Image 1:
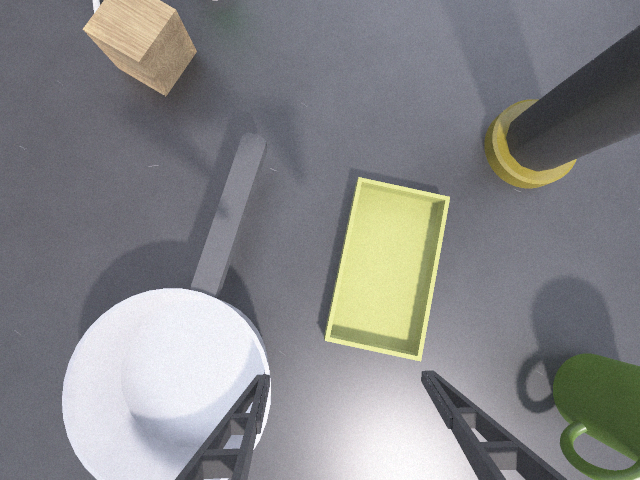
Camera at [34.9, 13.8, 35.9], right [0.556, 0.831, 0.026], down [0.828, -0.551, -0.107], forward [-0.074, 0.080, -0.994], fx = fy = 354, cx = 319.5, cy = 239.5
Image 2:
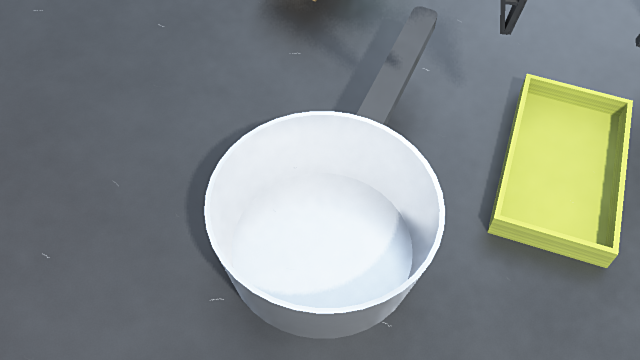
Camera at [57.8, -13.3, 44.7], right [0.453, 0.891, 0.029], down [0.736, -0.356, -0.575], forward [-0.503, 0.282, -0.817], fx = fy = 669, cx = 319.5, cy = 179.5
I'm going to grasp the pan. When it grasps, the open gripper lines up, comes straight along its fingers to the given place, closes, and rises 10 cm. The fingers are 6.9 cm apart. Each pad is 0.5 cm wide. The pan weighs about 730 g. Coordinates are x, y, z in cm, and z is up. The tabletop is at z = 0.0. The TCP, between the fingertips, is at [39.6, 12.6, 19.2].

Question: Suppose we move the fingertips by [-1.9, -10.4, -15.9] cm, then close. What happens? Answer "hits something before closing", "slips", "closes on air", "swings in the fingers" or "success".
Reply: hits something before closing

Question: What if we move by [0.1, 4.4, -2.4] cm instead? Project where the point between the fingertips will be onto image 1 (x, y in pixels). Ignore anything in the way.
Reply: [410, 317]

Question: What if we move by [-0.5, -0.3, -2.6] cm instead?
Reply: [331, 358]

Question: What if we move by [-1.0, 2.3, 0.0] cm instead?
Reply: [373, 329]

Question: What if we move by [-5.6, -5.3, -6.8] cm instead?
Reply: [219, 321]
